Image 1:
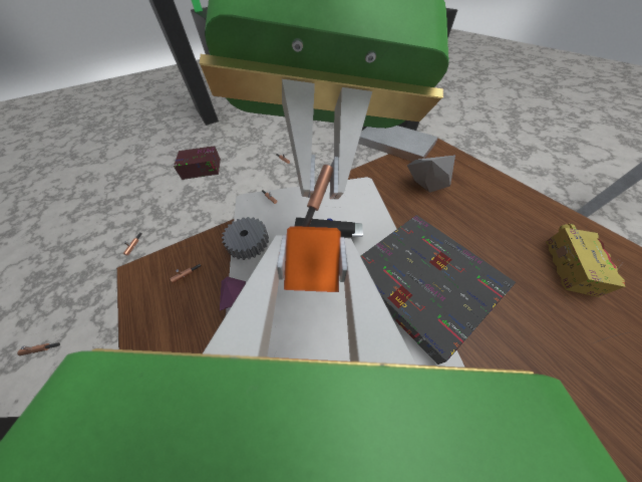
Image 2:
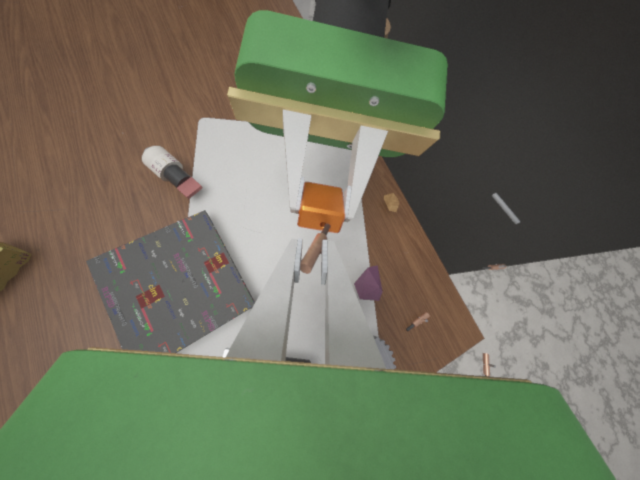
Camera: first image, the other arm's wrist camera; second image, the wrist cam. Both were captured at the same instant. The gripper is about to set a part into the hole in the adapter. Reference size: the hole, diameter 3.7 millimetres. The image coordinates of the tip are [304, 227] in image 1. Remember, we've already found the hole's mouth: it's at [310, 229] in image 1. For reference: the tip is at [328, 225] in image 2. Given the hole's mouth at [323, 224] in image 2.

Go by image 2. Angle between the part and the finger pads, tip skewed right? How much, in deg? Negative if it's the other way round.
19
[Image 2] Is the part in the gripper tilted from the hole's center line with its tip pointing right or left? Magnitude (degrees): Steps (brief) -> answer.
Tip at [328, 225]
30 mm back along its center line: [307, 263]
If it were straight, that would be at [328, 267]
The difference has a component of 21.1 px left
At about 2.19 px/mm, that's 21.1 / 2.19 = 9.6 mm
Its rear end leans asin(9.6 / 30) = 19° that way, so its tip points right
=> Right, 19 degrees
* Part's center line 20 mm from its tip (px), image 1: [319, 191]
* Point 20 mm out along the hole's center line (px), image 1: [311, 190]
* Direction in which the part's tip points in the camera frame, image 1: [-0.36, 0.92, -0.13]
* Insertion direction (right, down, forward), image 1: [-0.04, 0.99, -0.10]
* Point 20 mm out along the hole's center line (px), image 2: [322, 250]
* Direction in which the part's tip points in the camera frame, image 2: [0.38, -0.61, 0.70]
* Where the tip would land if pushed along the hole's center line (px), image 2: [328, 224]
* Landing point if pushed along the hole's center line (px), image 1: [304, 228]
